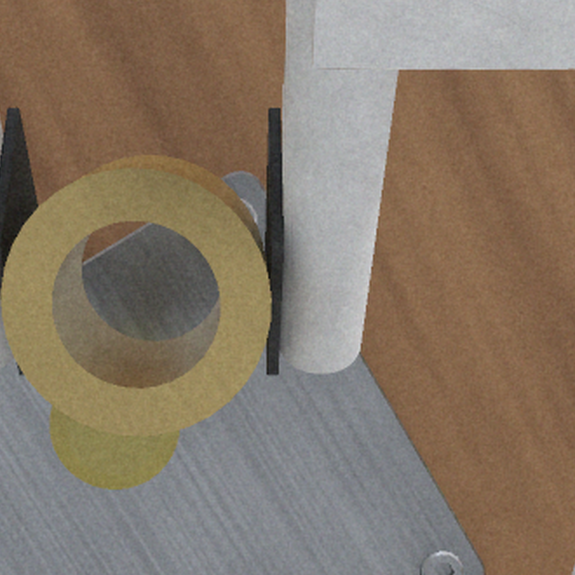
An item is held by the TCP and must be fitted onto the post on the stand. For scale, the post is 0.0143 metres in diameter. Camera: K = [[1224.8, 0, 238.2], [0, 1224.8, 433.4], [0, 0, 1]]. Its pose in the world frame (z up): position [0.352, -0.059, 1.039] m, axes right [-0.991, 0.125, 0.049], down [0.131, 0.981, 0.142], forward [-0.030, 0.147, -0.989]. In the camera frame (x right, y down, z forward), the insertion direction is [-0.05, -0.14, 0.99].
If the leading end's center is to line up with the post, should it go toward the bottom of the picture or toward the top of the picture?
down
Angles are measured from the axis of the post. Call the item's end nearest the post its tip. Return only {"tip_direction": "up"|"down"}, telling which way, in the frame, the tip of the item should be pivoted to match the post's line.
{"tip_direction": "down"}
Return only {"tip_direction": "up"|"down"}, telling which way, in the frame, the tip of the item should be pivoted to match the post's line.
{"tip_direction": "down"}
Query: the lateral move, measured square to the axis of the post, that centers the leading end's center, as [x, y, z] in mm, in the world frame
[6.5, 16.2, 0.0]
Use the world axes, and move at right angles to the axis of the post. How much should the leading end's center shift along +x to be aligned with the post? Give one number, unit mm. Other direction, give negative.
7
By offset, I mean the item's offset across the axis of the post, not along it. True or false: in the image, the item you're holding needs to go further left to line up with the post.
True
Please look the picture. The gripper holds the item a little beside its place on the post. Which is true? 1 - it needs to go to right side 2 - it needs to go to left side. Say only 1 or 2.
2
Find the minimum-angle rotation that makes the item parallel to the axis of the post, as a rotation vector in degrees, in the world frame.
[7, -4, 0]
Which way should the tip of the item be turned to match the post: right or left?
Left
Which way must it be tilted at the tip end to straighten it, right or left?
left
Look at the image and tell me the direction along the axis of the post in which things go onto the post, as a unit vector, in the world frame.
[0.00, 0.00, -1.00]
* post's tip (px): (113, 428)
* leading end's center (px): (152, 271)
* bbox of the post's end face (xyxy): [66, 381, 161, 474]
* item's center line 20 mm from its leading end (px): (137, 304)
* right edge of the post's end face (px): (161, 427)
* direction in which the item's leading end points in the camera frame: [0.00, -0.27, 0.96]
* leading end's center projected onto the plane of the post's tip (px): (153, 270)
